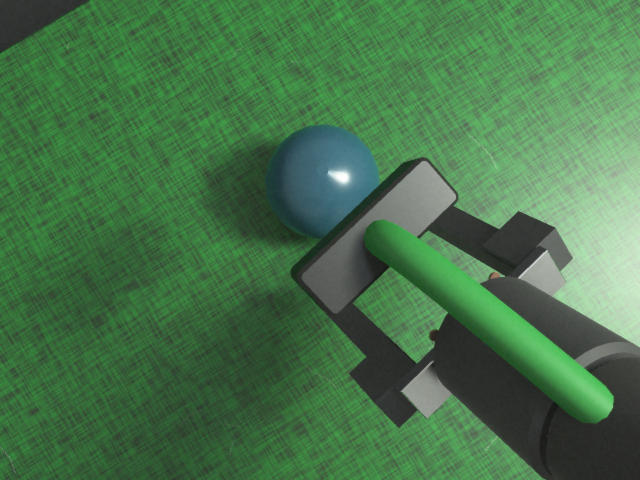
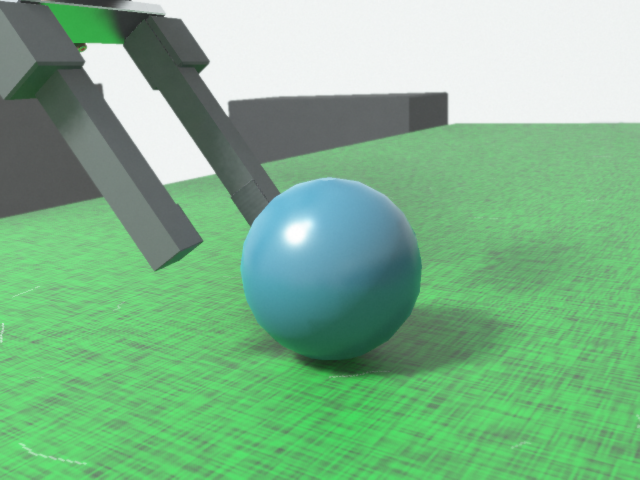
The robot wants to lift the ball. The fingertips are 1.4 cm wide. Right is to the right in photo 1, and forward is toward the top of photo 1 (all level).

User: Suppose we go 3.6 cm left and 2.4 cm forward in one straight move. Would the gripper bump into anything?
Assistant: Yes.
